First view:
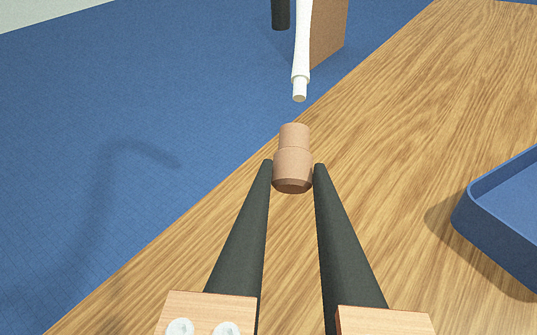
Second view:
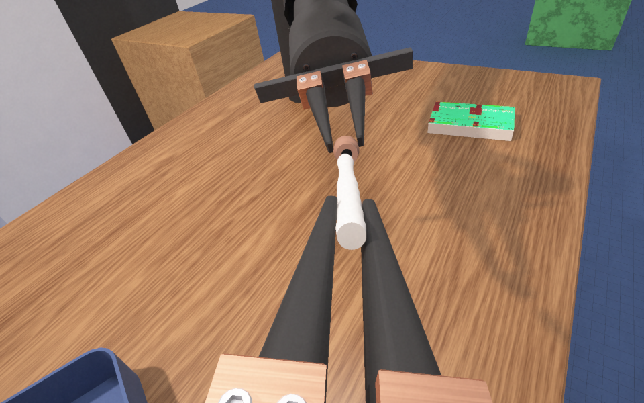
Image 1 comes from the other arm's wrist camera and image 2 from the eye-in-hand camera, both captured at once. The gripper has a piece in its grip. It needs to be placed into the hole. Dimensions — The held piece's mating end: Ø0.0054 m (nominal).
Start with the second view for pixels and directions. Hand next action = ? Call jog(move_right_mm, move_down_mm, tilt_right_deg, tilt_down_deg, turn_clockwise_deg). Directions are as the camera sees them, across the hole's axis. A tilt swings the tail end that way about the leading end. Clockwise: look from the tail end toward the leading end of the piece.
jog(1.1, 0.1, 0, 0, 0)

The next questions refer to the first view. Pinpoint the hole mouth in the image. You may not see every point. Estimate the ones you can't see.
[294, 130]

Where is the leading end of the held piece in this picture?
[299, 98]

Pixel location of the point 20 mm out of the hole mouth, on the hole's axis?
[297, 87]

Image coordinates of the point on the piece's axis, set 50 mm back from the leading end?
[304, 7]

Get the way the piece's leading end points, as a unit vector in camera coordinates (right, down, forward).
[-0.08, 0.93, -0.37]

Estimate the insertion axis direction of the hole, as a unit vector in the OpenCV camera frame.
[-0.08, 0.93, -0.37]

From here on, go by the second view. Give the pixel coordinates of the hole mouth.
[346, 154]

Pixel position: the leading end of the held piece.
[345, 159]

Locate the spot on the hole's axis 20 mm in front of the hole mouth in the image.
[347, 161]

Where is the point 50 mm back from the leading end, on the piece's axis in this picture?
[347, 184]

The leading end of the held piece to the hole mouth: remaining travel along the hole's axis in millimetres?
14.3 mm

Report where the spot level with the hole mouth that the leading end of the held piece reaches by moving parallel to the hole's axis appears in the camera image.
[344, 154]

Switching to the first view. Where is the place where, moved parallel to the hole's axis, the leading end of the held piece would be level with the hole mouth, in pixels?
[297, 129]

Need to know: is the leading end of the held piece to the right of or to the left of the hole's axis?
Right
